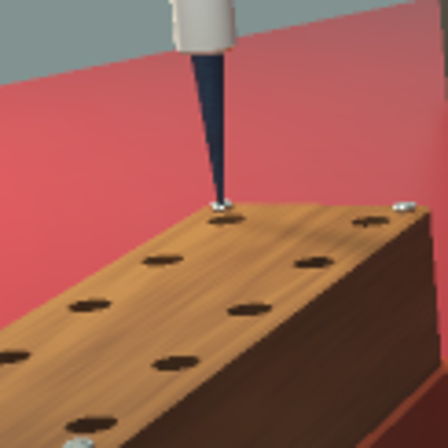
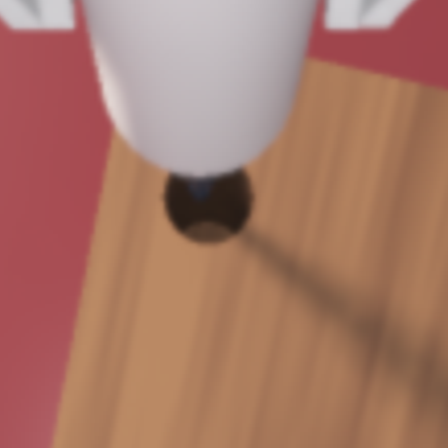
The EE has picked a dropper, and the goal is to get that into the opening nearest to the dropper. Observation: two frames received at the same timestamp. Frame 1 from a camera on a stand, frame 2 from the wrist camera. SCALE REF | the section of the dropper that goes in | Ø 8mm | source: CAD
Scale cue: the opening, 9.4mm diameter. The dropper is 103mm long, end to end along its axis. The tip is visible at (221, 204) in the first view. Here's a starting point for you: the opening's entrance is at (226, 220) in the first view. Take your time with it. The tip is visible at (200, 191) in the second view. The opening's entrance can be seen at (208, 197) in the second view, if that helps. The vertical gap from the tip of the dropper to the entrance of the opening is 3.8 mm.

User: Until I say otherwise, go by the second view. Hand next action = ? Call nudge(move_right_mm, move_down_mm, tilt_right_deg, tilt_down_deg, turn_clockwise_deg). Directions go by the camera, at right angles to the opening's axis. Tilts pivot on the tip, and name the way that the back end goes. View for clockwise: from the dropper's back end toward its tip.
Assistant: nudge(0.8, -0.2, 0, 0, 0)
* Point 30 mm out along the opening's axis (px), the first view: (214, 93)
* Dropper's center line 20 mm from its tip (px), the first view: (213, 120)
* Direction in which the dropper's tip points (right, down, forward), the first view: [0.08, 0.97, 0.21]
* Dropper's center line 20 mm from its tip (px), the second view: (200, 137)
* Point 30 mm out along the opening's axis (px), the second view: (210, 113)
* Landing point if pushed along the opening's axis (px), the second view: (200, 200)
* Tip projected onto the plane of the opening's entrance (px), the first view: (222, 220)

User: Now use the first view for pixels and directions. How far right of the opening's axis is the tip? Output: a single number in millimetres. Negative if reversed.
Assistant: -0.9

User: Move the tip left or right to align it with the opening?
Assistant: Right
